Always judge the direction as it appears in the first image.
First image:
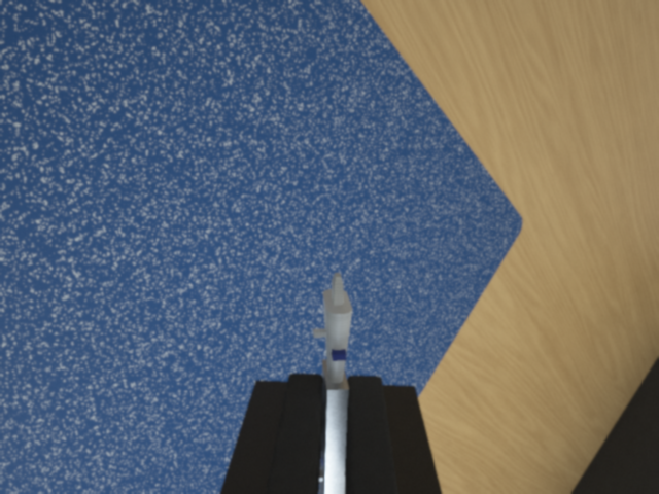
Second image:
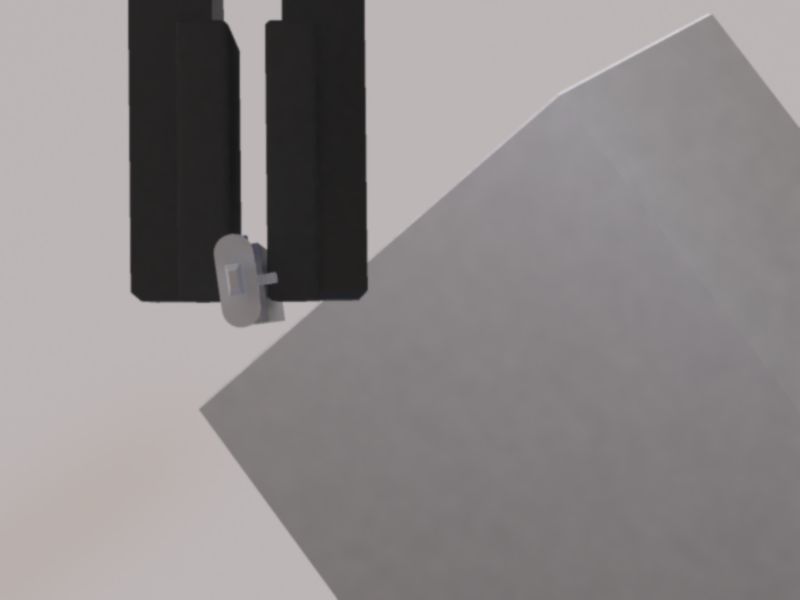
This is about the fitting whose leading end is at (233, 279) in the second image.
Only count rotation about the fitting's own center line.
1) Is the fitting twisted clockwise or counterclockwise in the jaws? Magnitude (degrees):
Counterclockwise, 7°
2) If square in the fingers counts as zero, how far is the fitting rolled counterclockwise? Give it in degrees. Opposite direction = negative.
7
